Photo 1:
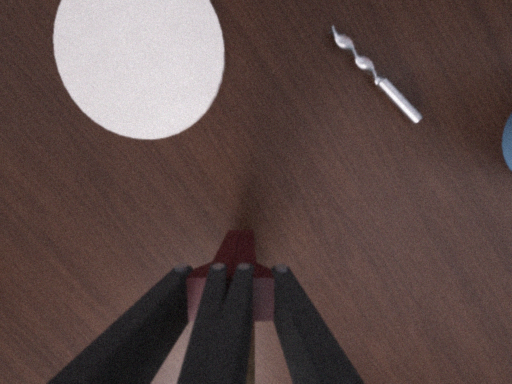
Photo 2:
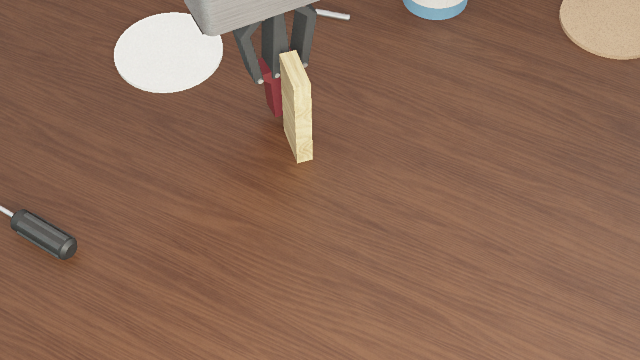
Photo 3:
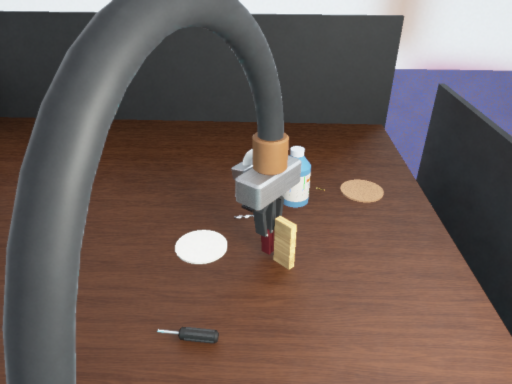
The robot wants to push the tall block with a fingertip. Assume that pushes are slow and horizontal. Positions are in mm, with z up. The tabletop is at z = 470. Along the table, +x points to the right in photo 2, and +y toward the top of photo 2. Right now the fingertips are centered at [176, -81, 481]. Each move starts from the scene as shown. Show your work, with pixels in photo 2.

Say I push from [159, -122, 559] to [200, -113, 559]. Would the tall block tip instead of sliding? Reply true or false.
Center of mass: [296, 108]
Path: [252, 80] to [304, 72]
The push is 89 mm up, and the edge of the base is 7 mm past the center of mass.
Tipping takes table friction over about 0.1, and most tables have more.
Answer: true

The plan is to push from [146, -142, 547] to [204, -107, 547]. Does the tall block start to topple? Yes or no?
Center of mass: [296, 108]
Path: [235, 109] to [310, 76]
The push is 77 mm up, and the edge of the base is 7 mm past the center of mass.
Tipping takes table friction over about 0.1, and most tables have more.
Answer: Yes
